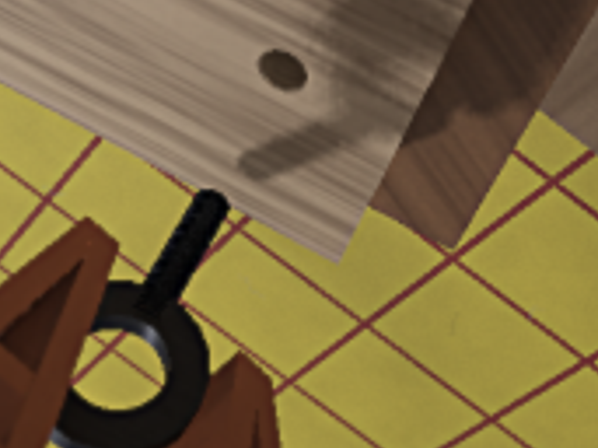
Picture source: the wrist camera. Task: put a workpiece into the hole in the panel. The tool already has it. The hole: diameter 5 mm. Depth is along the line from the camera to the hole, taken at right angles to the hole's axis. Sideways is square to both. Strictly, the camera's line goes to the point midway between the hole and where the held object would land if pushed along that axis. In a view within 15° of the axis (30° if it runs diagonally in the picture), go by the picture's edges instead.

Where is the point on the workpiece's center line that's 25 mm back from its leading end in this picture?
(95, 401)

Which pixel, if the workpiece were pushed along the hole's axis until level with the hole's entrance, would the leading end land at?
(228, 177)

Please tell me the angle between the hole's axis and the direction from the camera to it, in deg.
49°

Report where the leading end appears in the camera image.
(213, 201)

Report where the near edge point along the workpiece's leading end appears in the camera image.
(220, 190)

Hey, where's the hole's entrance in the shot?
(282, 71)

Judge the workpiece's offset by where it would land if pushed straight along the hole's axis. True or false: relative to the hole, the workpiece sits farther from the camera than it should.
True

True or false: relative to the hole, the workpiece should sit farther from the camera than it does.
False

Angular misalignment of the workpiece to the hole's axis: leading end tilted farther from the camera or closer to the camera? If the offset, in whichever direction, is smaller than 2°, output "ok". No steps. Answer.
Farther

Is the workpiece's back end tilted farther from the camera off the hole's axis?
No
